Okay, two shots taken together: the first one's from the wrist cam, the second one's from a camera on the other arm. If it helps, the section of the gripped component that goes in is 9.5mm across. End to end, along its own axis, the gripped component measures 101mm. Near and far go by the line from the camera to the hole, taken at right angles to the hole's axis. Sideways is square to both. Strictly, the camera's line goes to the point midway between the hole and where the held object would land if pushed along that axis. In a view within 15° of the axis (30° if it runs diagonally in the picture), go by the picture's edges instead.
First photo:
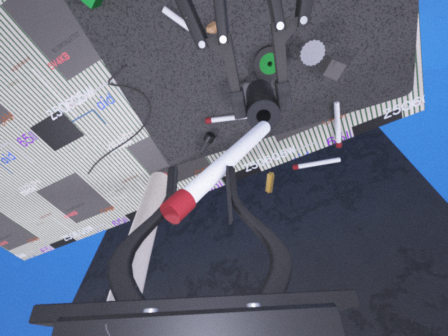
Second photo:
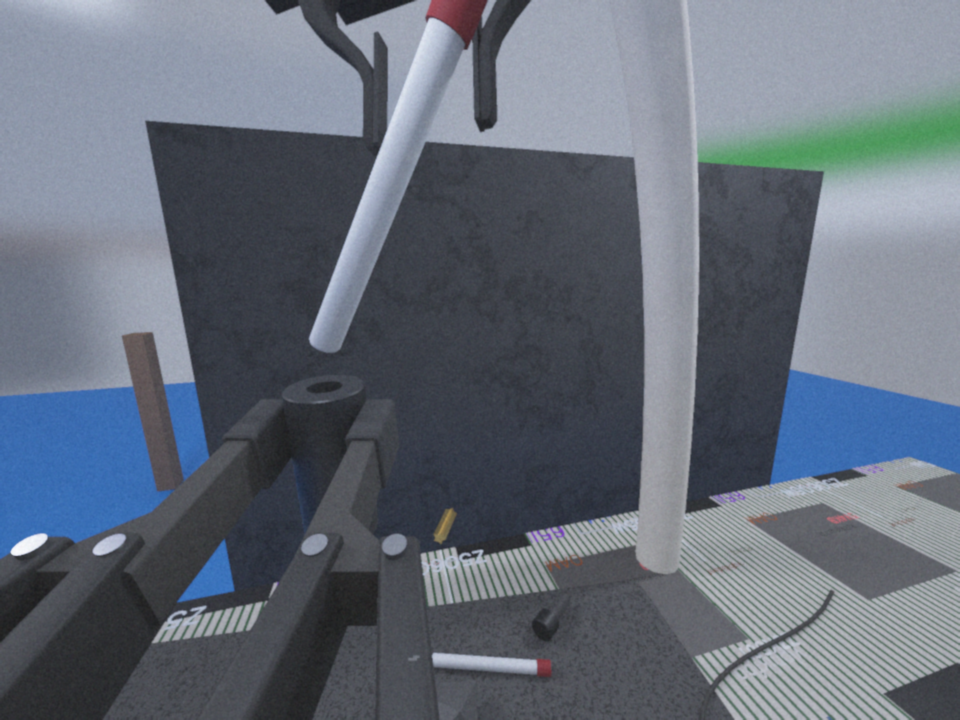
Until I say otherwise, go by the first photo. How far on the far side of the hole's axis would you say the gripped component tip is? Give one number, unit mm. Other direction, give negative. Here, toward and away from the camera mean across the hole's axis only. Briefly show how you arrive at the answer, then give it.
The first photo: tip at (264, 126), hole at (263, 116)
The second photo: tip at (324, 345), hole at (324, 387)
Let g be the gap along the axis, d the offset away from the first photo's camera, and s the offset to the right in the first photo
s ≈ -0.6 mm
In the first photo it looks 7.4 mm out along the axis: 0.39 g + 0.92 d = 7.4
In the second photo it looks 13.3 mm out along the axis: 0.94 g + 0.3 d + 0.13 s = 13.3
Solving: g = 13.5 mm, d = 2.3 mm
Final answer: +2.3
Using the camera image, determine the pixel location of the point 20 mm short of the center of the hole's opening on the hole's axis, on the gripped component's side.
(265, 127)
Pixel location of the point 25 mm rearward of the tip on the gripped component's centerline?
(248, 141)
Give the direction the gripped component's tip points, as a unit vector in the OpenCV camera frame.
[0.52, -0.50, 0.69]
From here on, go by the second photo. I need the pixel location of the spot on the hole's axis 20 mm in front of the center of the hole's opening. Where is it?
(316, 326)
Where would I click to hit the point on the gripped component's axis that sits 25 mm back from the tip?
(351, 275)
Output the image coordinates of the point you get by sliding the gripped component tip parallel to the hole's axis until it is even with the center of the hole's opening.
(329, 384)
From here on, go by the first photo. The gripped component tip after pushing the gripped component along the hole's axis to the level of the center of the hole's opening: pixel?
(263, 119)
